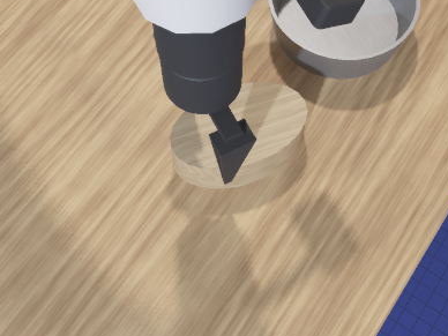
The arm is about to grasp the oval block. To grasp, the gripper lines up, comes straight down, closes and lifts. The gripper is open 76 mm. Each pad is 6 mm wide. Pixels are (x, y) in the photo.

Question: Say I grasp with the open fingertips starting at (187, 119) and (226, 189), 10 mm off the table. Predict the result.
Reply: It's held firmly, and lifts cleanly.
